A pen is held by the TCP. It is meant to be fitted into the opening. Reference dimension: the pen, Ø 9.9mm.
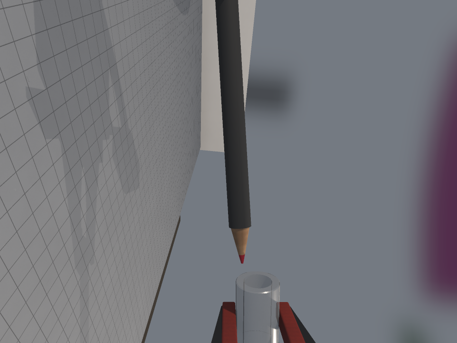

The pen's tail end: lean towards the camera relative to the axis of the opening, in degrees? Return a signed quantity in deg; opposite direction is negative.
-6

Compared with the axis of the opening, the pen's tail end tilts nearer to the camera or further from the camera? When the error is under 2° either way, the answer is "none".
Further

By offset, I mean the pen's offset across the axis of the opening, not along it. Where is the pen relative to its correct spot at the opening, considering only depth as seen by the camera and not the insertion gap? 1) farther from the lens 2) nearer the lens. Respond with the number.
1

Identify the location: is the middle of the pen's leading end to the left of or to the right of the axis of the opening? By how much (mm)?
Left, 7 mm

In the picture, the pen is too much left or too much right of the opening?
Too much left

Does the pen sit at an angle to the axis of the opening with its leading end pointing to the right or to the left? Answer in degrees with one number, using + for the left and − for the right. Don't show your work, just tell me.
-4

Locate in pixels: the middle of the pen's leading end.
(242, 263)

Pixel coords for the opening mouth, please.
(257, 281)

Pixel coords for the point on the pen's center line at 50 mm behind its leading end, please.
(235, 151)

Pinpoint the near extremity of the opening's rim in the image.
(258, 288)

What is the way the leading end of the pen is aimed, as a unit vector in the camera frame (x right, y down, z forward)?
[0.06, 1.00, 0.03]

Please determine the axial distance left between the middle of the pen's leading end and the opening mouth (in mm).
7 mm

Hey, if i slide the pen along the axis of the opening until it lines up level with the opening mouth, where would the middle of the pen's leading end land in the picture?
(242, 277)

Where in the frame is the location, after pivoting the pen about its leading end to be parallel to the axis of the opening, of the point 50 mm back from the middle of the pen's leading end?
(243, 151)

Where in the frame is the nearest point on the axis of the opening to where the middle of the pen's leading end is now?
(257, 266)
